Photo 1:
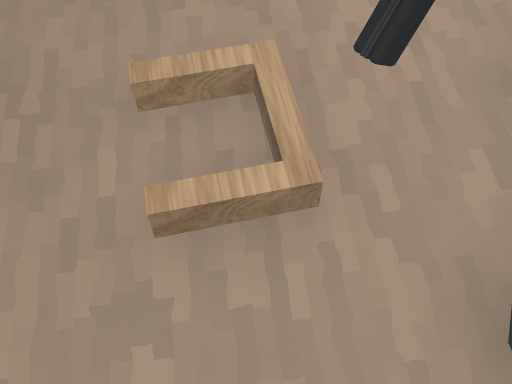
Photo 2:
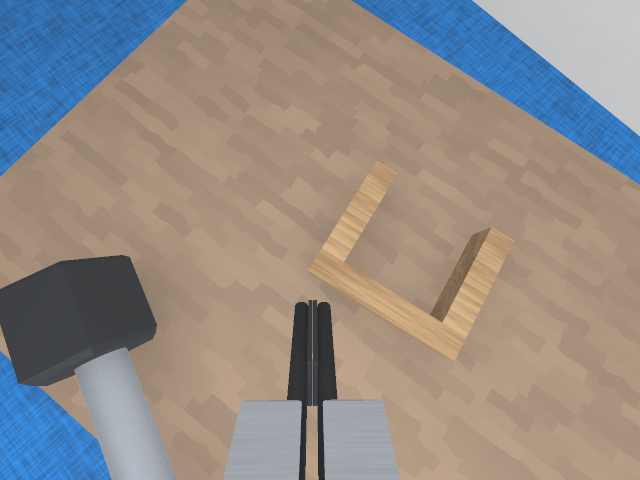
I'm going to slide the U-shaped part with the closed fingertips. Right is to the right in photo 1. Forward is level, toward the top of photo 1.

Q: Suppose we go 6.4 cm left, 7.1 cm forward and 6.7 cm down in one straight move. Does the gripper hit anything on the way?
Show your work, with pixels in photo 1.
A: Path of the gripper's tip: [372, 58] to [229, 57]
Height above the table: 8.5 cm to 1.8 cm
After 9.6 cm, a finger hits the U-shaped part at [258, 58].
Answer: Yes.
